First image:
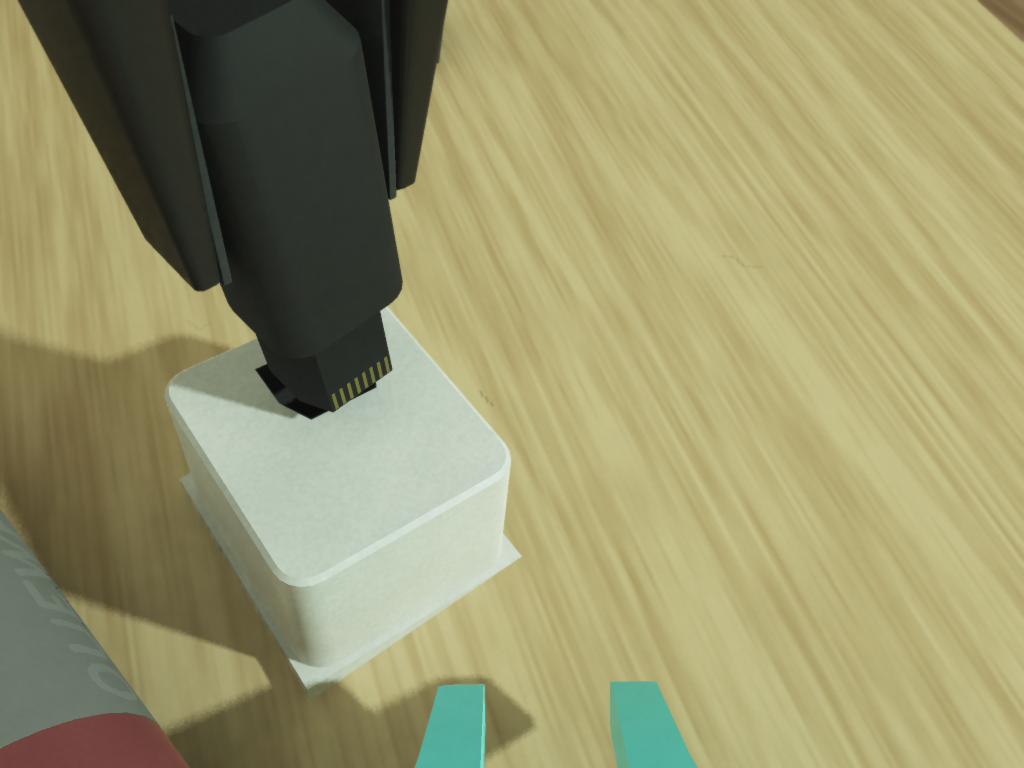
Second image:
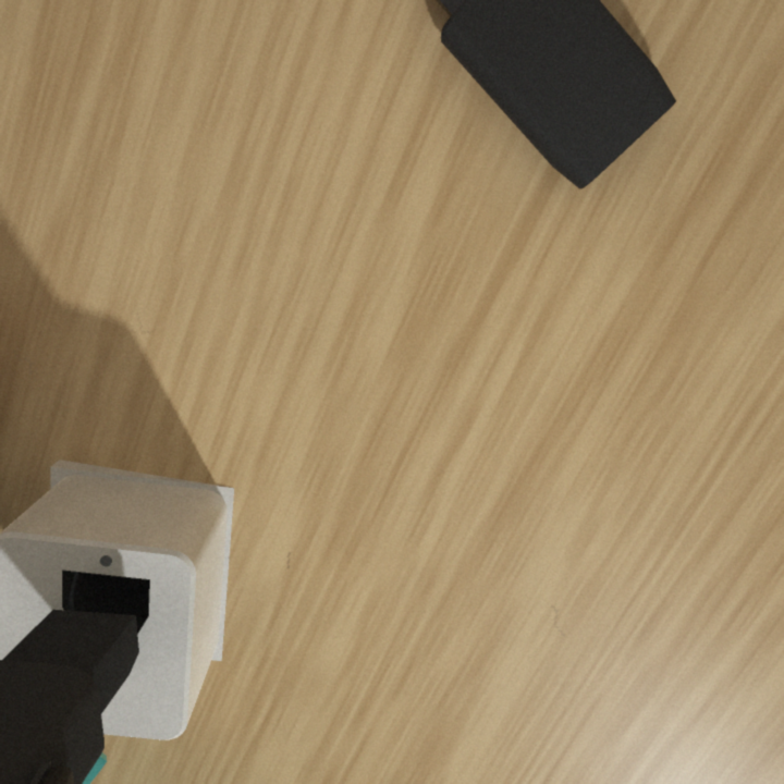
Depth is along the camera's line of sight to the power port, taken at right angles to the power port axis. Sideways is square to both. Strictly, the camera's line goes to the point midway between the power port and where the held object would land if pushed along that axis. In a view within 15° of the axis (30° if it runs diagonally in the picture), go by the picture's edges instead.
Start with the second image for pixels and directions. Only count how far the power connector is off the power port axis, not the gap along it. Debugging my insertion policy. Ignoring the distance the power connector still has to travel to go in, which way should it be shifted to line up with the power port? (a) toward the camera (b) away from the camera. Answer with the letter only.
a

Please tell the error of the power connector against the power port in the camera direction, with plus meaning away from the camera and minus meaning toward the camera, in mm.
+2.9 mm

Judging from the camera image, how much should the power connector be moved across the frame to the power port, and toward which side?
2.4 mm toward the left

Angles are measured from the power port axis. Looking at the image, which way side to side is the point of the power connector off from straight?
Right

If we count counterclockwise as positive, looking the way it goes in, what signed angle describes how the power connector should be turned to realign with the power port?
-6.6°
